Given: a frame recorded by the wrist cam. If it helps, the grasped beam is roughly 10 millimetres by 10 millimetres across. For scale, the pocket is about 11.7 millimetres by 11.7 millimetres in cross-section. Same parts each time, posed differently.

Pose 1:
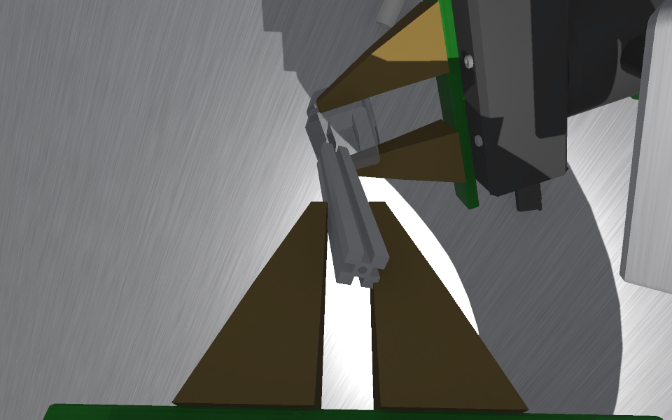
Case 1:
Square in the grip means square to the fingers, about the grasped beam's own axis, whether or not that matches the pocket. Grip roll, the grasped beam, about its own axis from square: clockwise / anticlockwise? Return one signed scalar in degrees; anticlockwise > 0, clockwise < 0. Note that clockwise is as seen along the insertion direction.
-18
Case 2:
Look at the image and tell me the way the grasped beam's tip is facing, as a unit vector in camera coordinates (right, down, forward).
[-0.11, -0.50, 0.86]

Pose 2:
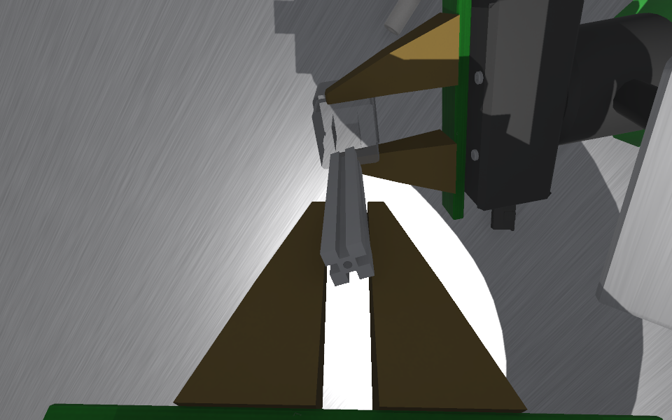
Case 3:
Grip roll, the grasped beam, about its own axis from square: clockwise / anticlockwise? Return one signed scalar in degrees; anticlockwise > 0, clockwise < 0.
19
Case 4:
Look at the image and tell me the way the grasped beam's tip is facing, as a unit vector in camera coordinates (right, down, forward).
[0.02, -0.46, 0.89]

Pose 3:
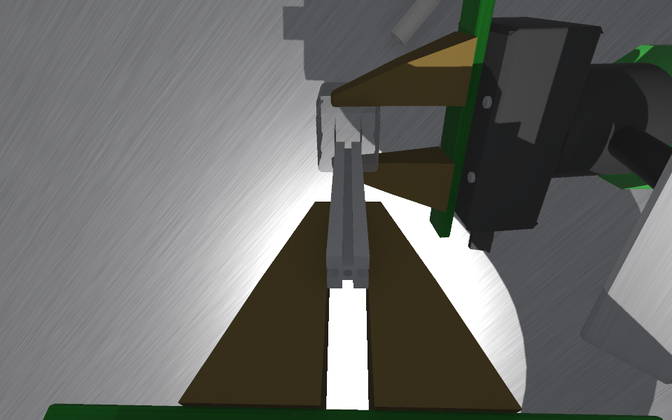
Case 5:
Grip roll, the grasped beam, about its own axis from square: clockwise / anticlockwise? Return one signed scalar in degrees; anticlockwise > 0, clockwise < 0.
0
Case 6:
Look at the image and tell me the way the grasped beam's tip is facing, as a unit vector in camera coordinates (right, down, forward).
[0.03, -0.53, 0.85]

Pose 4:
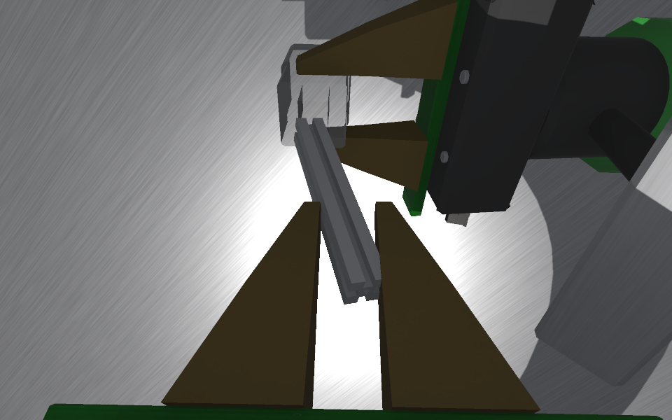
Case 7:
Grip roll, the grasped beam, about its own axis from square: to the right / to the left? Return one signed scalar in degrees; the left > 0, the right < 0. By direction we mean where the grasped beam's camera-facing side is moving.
-12
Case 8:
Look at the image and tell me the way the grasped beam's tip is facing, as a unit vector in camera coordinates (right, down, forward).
[-0.26, -0.72, 0.65]

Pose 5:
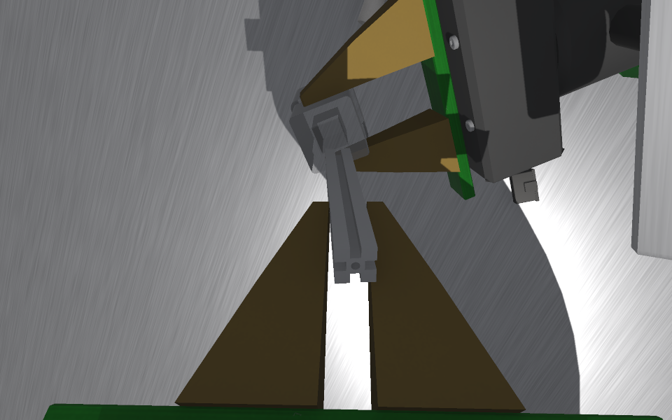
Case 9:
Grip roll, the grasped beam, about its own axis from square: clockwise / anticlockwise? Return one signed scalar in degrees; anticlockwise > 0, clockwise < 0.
0
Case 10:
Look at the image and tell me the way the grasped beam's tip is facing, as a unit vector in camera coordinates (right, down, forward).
[-0.05, -0.47, 0.88]

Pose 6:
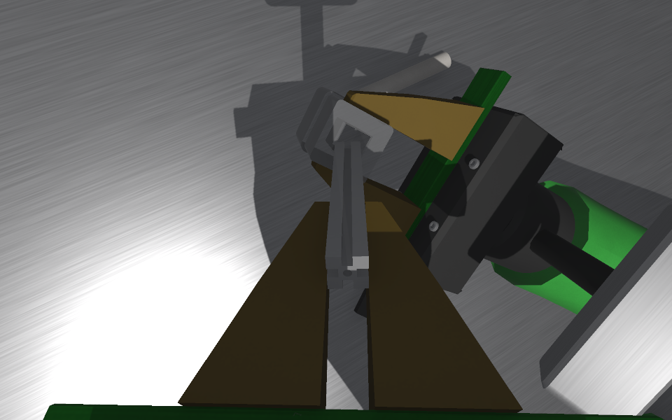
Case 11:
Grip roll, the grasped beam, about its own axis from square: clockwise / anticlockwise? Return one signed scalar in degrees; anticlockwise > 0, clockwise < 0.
2
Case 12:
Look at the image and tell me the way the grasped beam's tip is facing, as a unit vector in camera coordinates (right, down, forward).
[0.03, -0.53, 0.85]

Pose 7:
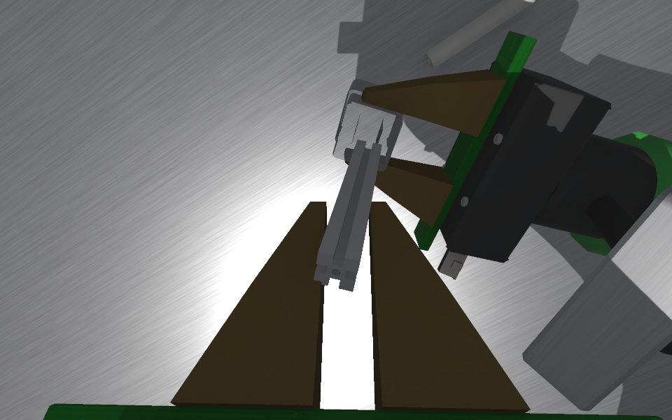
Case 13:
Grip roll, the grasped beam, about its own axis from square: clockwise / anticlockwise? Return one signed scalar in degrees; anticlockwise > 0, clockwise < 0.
-9
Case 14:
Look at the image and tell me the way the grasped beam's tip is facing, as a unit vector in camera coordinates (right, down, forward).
[0.18, -0.52, 0.83]

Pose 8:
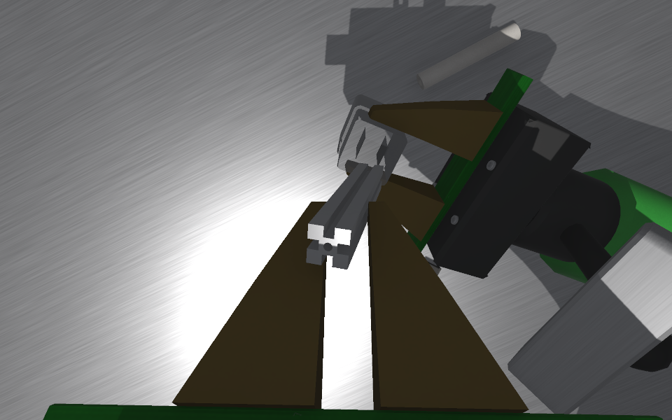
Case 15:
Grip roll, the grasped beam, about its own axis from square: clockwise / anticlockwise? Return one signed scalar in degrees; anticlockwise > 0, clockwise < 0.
-5
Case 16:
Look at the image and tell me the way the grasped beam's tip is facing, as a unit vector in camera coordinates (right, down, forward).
[0.22, -0.31, 0.92]
